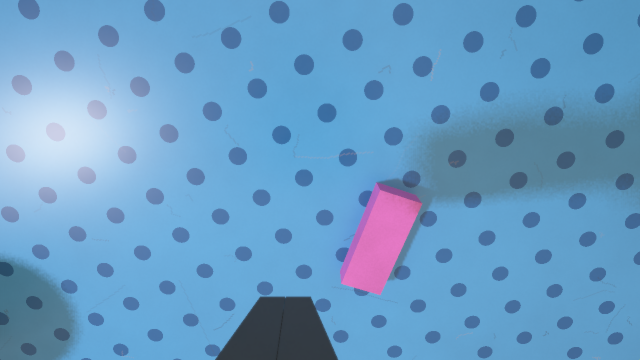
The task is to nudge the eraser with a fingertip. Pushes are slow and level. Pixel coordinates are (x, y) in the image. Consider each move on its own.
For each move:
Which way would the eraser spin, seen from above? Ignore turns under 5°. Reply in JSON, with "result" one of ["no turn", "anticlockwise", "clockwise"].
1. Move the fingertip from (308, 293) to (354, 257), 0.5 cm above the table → {"result": "anticlockwise"}
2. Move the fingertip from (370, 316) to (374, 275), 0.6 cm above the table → {"result": "no turn"}
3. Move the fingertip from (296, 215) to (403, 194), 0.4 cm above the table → {"result": "clockwise"}
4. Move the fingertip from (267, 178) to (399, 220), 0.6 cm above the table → {"result": "clockwise"}
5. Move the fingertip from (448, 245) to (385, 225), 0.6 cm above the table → {"result": "anticlockwise"}
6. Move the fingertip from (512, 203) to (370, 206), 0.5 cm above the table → {"result": "anticlockwise"}
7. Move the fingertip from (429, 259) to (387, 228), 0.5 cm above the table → {"result": "anticlockwise"}
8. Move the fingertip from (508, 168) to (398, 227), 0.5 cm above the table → {"result": "anticlockwise"}
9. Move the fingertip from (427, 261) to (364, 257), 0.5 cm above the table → {"result": "clockwise"}
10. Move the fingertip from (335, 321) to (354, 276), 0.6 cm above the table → {"result": "no turn"}
